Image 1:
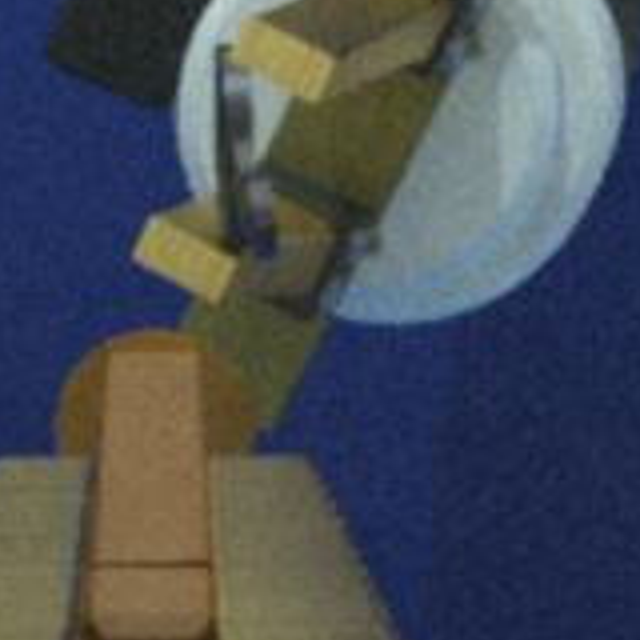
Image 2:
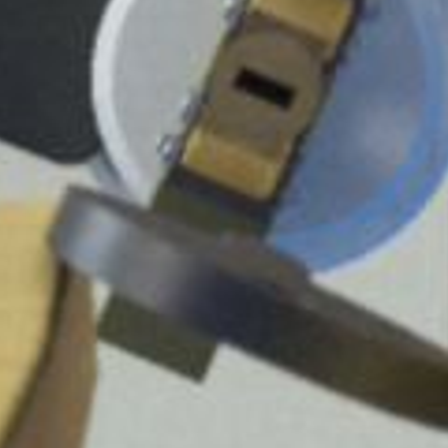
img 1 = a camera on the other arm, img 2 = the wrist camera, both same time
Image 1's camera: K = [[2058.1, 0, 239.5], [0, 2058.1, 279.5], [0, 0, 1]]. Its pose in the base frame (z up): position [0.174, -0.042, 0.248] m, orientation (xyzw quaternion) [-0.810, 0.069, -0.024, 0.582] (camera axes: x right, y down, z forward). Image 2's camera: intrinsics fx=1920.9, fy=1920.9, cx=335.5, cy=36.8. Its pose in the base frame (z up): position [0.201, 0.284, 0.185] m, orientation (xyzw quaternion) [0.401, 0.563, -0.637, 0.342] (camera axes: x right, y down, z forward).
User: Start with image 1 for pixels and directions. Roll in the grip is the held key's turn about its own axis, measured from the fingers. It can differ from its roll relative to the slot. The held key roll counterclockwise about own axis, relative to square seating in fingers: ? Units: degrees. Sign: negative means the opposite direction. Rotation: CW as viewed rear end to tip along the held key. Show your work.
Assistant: Across its tip, its midline runs from [257, 235] to [278, 234]
Square in the fingers, that would run from [258, 230] to [277, 239]
So it's rolled about 27° clockwise
=> -27

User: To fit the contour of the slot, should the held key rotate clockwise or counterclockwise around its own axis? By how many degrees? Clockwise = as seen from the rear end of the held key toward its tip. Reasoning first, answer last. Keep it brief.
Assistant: Across its tip, its midline runs from [257, 235] to [278, 234]
Matched to the slot, that would run from [257, 234] to [278, 234]
So it's rolled about 1° clockwise
=> Counterclockwise, 1 deg

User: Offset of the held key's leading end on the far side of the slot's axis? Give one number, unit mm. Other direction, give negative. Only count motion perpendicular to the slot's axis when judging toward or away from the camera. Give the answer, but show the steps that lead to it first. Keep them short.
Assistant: Tip at [268, 234], slot at [154, 426]
Gap along the axis ≈ 69.0 mm
Pushed straight in, it lands at [323, 496]
Its miss has a component of 87.8 px to the far side
Scale that way ≈ 15.28 px/mm
Offset = 87.8 / 15.28 = 5.7 mm
=> 5.7

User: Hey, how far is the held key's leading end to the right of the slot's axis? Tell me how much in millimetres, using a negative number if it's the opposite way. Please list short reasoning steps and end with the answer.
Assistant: Tip at [268, 234], slot at [154, 426]
Gap along the axis ≈ 69.0 mm
Pushed straight in, it lands at [323, 496]
Its miss has a component of 159.9 px right
Scale that way ≈ 16.2 px/mm
Offset = 159.9 / 16.2 = 9.9 mm
=> 9.9
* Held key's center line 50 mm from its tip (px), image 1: [229, 135]
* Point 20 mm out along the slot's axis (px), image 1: [155, 334]
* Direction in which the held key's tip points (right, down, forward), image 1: [0.08, 0.26, -0.96]
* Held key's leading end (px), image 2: [259, 254]
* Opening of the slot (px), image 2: [264, 88]
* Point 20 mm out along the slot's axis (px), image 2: [262, 90]
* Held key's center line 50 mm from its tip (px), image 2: [266, 317]
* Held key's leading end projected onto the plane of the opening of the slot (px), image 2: [265, 192]

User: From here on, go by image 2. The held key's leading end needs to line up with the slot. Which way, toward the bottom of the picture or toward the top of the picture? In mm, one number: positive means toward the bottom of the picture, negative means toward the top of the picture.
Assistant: -11.4

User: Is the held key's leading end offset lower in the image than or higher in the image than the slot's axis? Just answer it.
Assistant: Lower
